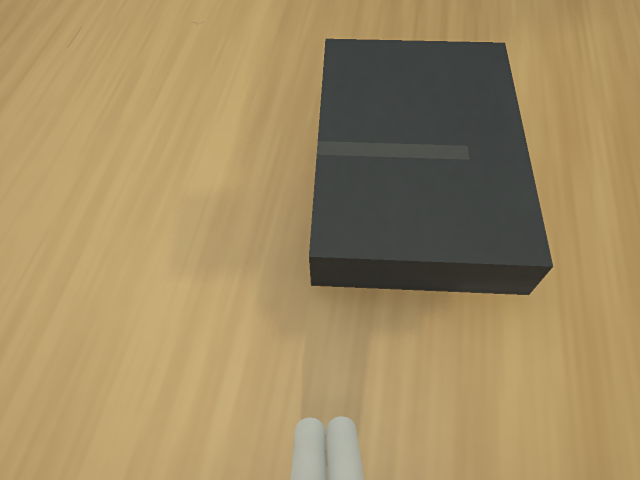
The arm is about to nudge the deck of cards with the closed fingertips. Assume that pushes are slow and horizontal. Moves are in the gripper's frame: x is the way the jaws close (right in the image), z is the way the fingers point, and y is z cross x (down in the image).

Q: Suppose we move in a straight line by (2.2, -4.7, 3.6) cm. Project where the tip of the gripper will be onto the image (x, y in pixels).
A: (399, 219)

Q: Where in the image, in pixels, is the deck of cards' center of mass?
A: (416, 153)

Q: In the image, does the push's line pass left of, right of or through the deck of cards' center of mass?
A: Through it

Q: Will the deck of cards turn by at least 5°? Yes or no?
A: No
